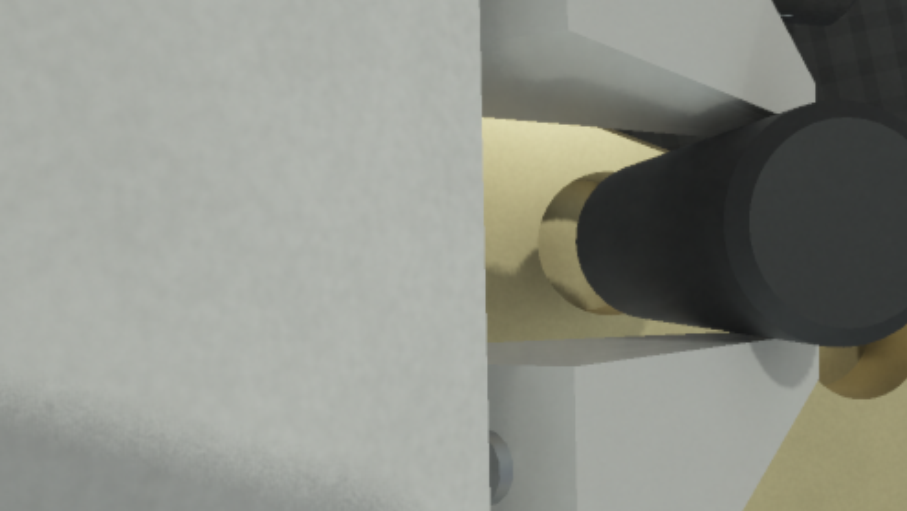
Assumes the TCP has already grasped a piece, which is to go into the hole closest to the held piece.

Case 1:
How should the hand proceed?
It's lined up and straight, so guide it straight in.
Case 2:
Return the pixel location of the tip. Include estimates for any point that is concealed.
x=650, y=241
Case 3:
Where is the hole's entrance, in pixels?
x=610, y=243
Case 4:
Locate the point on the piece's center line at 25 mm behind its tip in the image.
x=697, y=237
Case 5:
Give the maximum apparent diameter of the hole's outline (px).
144
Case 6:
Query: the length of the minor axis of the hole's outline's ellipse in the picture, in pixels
141
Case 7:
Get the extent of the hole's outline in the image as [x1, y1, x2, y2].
[538, 171, 679, 315]
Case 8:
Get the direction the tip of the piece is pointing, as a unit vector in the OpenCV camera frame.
[-0.31, -0.04, 0.95]
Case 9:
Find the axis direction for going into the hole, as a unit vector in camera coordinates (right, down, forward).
[-0.32, -0.04, 0.95]
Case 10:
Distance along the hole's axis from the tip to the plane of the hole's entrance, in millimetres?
Can't tell exactly from nearly end-on: probably 14 to 36 mm. A look from the side would help.
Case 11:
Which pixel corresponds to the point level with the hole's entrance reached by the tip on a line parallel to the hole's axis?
x=609, y=244
